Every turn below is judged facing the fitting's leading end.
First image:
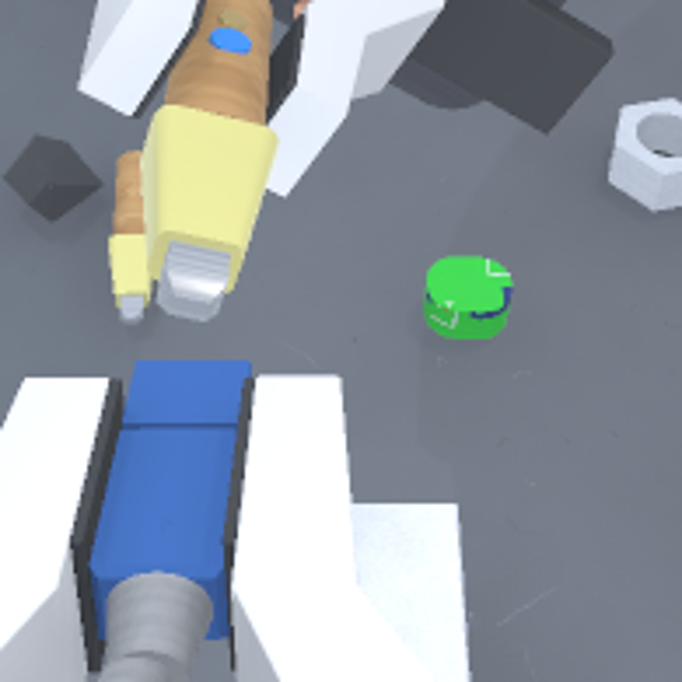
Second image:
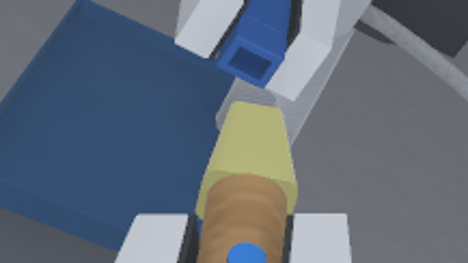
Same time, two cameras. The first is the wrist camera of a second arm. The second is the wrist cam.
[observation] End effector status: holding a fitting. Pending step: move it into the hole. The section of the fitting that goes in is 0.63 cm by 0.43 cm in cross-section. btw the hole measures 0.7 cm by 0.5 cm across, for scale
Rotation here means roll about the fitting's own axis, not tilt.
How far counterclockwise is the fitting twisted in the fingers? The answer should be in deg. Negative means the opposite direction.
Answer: 15

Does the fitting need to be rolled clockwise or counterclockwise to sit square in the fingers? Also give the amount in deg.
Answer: clockwise, 15°

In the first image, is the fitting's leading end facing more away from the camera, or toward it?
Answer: toward
